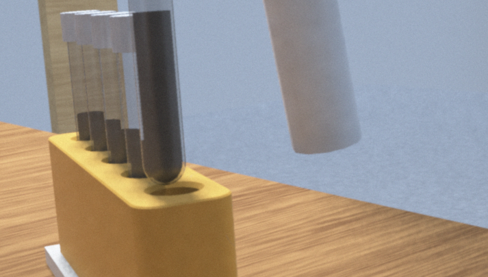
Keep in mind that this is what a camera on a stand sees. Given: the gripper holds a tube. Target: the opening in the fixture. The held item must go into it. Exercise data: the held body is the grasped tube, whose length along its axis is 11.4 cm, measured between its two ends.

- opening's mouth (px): (174, 188)
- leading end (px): (166, 184)
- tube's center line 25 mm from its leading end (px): (160, 117)
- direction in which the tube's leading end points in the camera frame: [0.07, 0.98, 0.17]
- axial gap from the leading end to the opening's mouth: 2 mm
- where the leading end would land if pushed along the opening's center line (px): (166, 189)
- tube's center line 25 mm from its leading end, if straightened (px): (160, 117)
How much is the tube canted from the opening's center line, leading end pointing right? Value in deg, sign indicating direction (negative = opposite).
0.0
